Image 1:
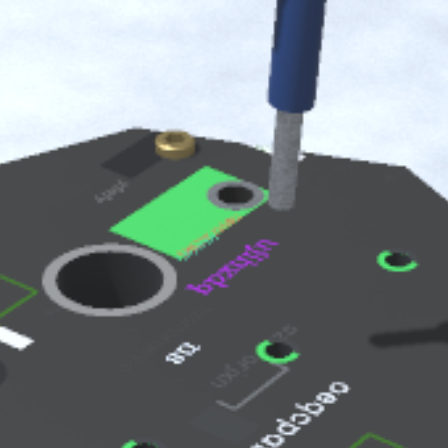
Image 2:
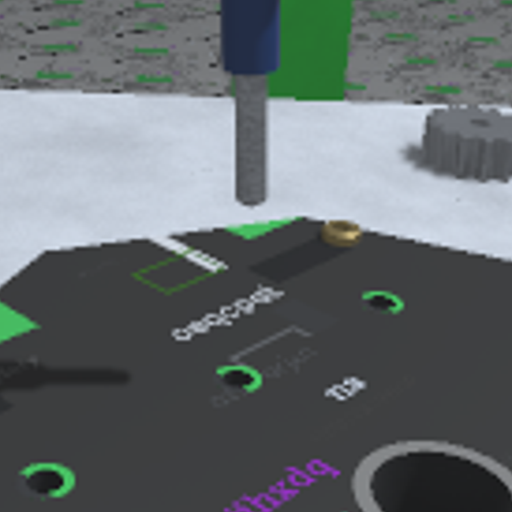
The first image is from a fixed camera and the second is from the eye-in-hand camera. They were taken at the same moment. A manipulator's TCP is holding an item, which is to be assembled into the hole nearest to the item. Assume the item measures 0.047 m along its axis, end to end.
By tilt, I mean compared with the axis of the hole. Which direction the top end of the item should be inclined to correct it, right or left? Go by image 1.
It should be inclined to the left.
